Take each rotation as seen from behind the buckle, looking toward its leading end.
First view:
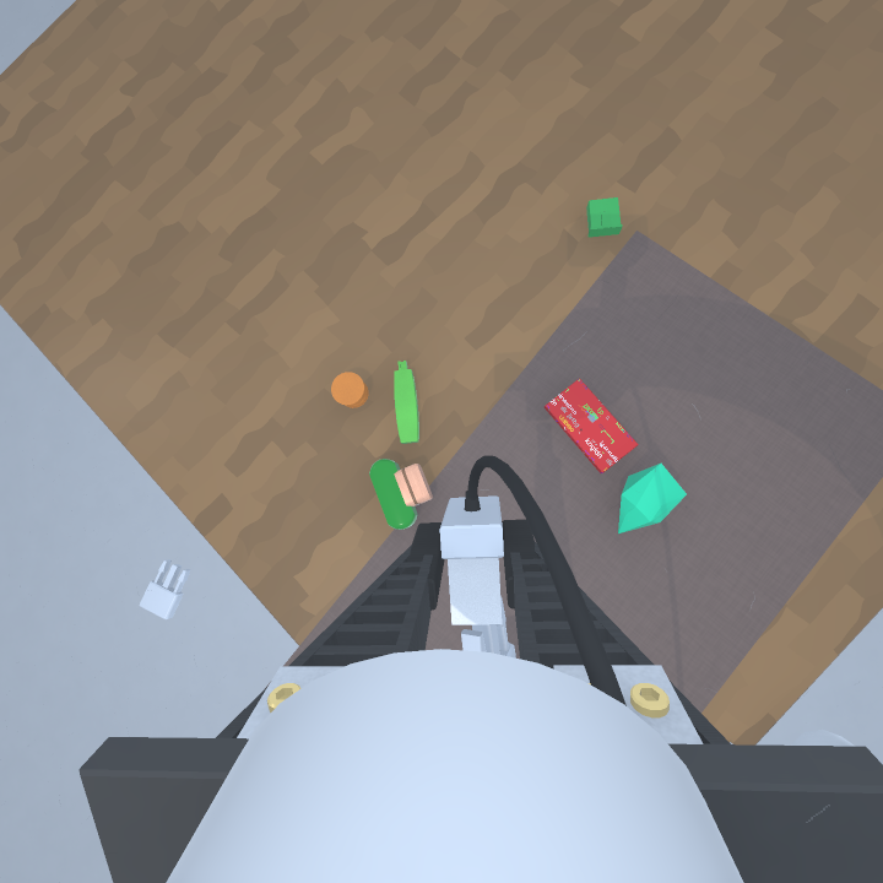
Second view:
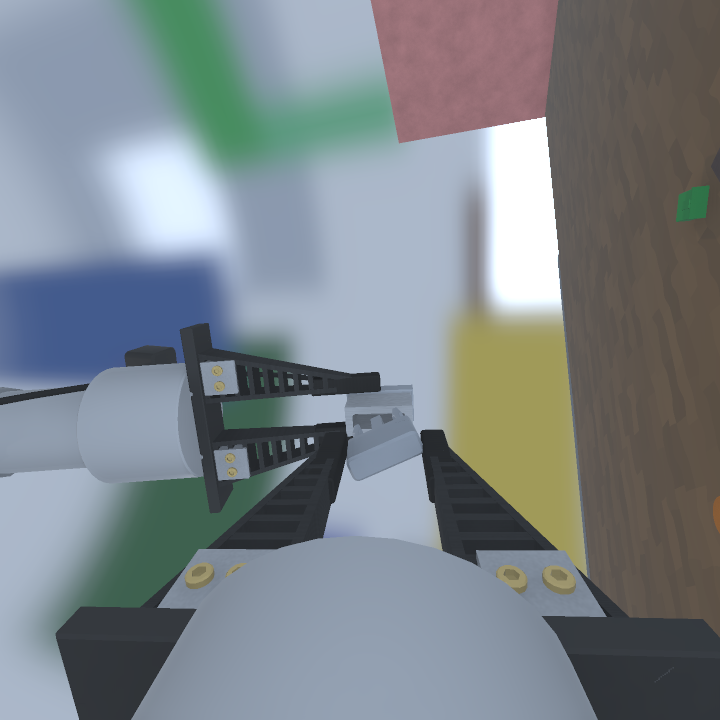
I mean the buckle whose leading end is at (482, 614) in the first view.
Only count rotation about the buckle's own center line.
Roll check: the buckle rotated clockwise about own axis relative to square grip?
no
